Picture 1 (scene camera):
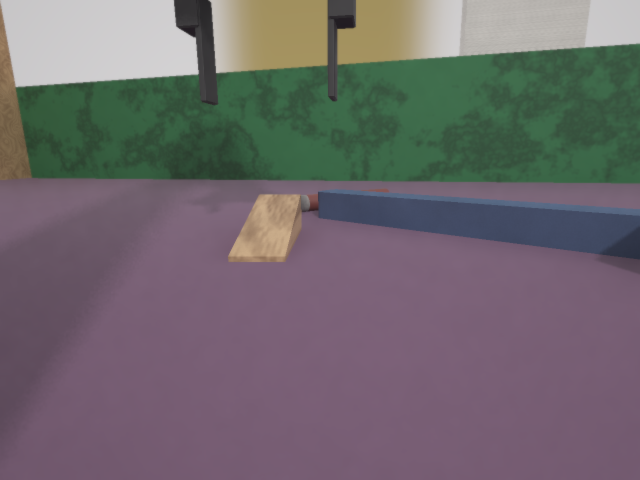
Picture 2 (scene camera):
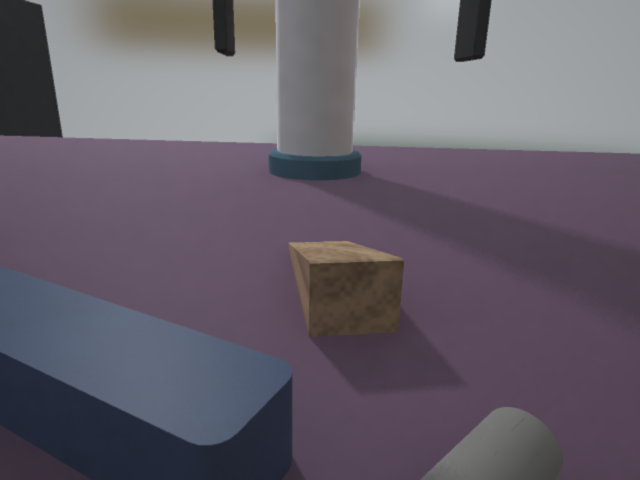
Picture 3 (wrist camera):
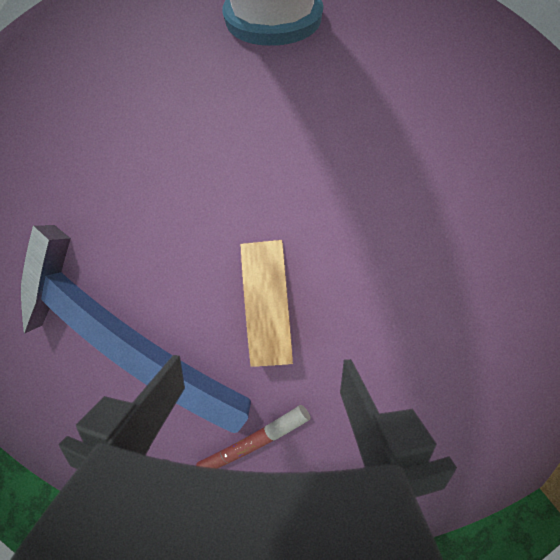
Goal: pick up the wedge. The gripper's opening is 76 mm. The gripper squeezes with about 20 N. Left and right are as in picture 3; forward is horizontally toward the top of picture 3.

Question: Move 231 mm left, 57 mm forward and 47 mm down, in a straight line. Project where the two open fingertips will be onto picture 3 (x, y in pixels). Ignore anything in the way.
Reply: (3, 260) and (41, 257)

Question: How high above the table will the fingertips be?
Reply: 40 mm

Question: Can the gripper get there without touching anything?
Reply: Yes
